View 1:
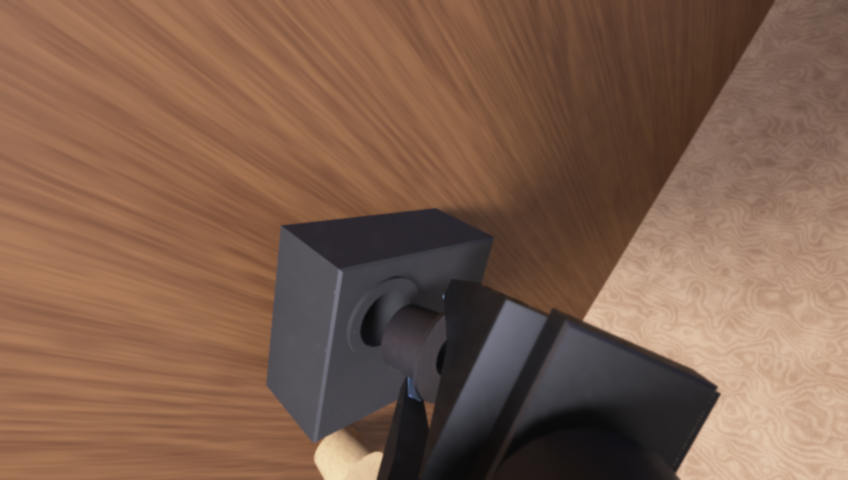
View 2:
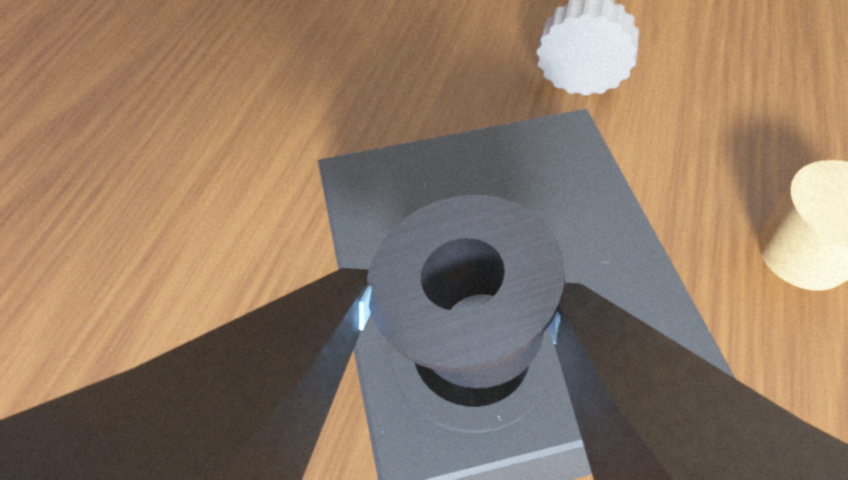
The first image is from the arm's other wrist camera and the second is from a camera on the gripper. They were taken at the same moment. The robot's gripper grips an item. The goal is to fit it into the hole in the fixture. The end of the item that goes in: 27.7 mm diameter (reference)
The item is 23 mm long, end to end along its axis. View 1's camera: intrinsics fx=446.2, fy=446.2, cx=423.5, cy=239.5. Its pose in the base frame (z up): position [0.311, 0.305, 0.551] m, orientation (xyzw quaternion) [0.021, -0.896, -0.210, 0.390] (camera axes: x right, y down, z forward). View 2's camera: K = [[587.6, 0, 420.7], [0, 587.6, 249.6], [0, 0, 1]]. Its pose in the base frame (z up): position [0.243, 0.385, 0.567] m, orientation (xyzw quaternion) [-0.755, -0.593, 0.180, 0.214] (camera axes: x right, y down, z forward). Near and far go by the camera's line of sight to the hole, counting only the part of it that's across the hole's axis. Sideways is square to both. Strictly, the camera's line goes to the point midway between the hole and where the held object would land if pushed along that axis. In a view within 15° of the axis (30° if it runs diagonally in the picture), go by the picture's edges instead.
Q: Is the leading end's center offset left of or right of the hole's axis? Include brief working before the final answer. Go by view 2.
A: Leading end at (479, 326), hole at (471, 348)
Gap along the axis ≈ 12.7 mm
Pushed straight in, it lands at (476, 349)
Its miss has a component of 4.8 px right
Scale that way ≈ 4.26 px/mm
Offset = 4.8 / 4.26 = 1.1 mm
So: right
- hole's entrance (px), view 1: (386, 318)
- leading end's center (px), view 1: (405, 336)
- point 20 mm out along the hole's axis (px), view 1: (418, 343)
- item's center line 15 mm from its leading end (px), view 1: (433, 348)
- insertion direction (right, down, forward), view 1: [-0.69, -0.39, 0.61]
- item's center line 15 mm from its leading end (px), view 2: (468, 293)
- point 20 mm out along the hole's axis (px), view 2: (476, 310)
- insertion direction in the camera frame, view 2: [0.02, 0.54, 0.84]
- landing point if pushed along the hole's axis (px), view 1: (385, 320)
